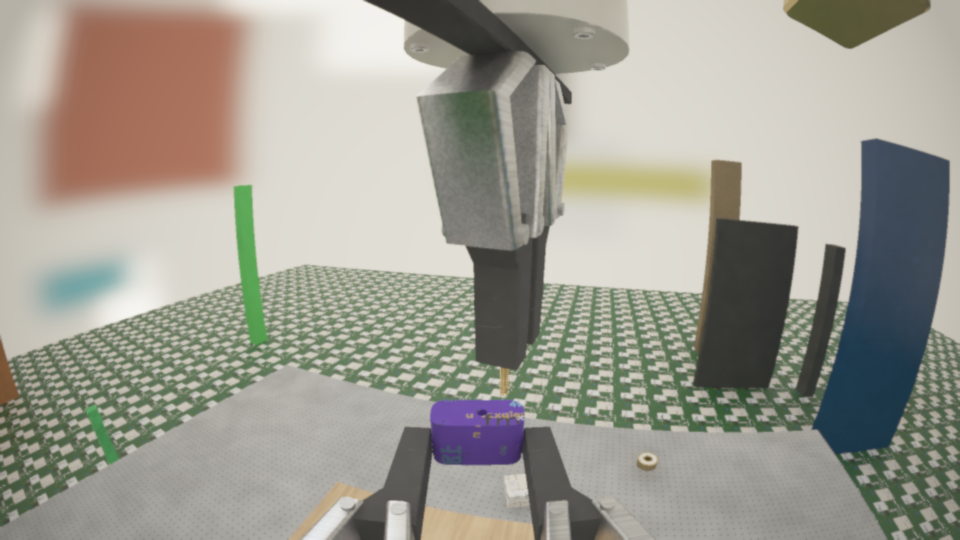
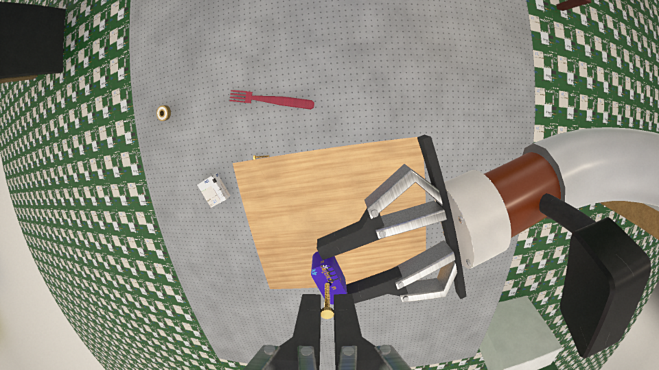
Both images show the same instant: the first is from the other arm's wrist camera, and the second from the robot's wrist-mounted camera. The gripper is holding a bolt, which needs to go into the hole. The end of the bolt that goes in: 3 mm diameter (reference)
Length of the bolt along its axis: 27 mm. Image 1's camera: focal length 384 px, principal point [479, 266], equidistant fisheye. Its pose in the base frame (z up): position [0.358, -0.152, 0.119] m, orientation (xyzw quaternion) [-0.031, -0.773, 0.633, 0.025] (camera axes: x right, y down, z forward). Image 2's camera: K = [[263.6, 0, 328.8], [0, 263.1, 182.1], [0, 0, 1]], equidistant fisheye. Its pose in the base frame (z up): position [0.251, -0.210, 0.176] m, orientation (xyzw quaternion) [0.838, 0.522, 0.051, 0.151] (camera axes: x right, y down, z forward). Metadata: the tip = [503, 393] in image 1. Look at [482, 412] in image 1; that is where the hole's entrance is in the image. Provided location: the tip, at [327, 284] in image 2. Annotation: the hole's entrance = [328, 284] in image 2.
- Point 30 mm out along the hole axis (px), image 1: [482, 340]
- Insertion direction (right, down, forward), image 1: [0.00, 0.96, 0.28]
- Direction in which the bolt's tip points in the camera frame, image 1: [0.00, 0.96, 0.28]
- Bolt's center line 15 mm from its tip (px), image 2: [327, 300]
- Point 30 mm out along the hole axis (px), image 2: [328, 315]
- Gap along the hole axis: 10.0 mm
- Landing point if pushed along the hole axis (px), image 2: [327, 274]
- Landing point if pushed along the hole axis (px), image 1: [502, 415]
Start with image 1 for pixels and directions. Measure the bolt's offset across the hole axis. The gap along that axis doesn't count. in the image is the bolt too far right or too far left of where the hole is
too far right
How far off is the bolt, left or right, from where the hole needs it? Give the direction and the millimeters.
7.5 mm right
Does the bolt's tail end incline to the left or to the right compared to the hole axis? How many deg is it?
0°
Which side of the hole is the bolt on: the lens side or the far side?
the lens side
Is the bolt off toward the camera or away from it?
toward
